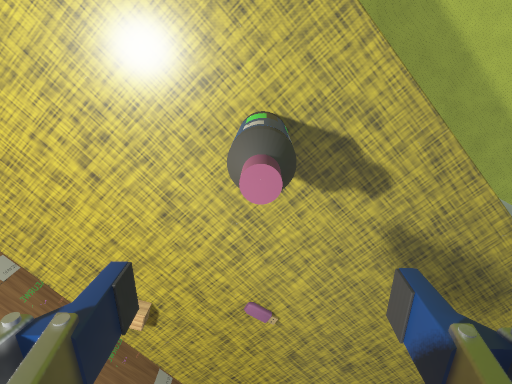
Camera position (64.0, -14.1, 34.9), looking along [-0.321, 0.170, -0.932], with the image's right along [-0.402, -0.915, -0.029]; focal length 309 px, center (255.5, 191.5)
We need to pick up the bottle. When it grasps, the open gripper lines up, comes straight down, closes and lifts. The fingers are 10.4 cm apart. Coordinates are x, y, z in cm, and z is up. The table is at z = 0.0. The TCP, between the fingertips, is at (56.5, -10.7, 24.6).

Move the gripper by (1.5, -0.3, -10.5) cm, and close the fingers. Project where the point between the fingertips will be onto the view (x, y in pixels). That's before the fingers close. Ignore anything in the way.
(258, 175)

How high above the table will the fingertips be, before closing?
14.1 cm

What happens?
It's held firmly, and lifts cleanly.
